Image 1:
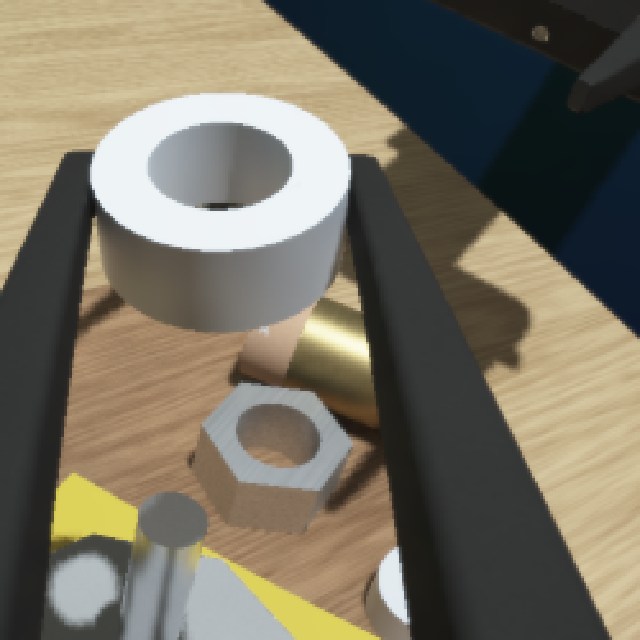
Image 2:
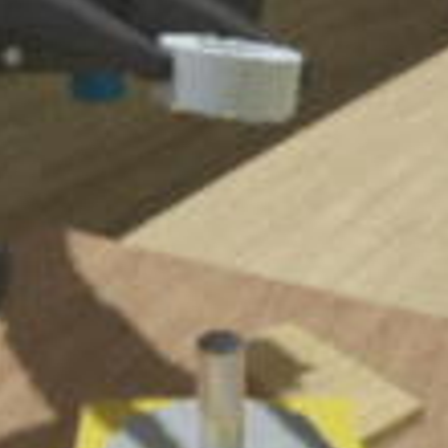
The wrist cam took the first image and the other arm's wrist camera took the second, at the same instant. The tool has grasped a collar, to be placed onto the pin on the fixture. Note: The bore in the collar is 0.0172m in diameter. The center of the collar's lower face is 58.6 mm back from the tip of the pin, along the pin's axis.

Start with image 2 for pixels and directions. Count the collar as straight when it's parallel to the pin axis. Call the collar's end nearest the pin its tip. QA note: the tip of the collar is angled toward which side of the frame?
Left
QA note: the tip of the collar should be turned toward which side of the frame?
Right
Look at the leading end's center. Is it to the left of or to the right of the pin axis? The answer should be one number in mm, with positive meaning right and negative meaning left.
1
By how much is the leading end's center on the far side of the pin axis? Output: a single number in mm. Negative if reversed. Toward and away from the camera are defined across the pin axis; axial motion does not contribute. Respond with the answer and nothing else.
2
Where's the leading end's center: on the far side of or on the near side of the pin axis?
Far side
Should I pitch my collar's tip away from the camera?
Yes.
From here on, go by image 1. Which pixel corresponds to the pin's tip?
(173,519)
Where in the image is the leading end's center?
(221,246)
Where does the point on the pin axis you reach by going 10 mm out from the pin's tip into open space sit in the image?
(181,482)
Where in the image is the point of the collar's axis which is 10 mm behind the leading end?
(220,182)
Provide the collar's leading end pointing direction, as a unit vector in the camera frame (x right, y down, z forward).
[0.00, 0.78, 0.62]
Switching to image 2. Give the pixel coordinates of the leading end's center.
(222,105)
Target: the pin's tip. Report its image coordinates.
(220,342)
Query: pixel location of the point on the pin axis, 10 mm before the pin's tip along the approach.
(219,306)
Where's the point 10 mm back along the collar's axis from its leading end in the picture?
(229,60)
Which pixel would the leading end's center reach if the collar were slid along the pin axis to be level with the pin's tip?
(223,337)
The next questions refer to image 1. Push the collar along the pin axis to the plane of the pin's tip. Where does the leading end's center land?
(162,526)
